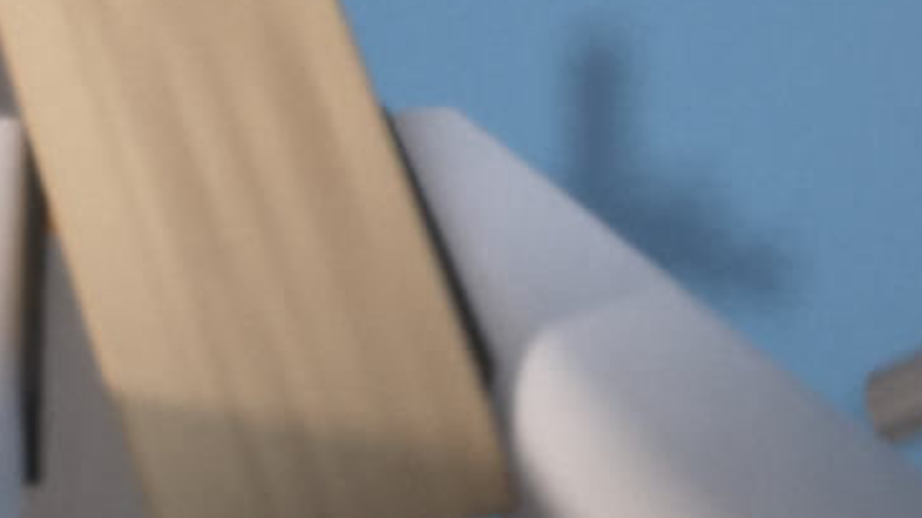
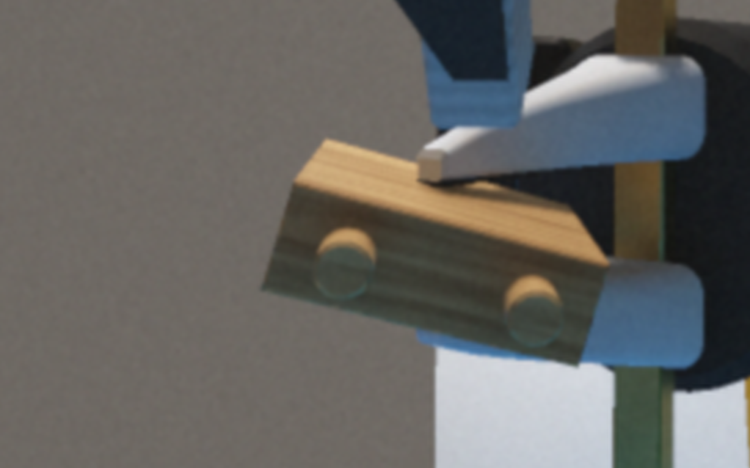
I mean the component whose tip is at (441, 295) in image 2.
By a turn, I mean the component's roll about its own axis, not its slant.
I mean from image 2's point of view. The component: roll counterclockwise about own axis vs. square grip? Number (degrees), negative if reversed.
-16.2
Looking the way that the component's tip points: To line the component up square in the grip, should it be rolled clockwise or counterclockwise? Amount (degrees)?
16.2 deg clockwise
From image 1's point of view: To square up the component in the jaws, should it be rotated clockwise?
Yes
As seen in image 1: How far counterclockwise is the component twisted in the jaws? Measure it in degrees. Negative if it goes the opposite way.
16.2
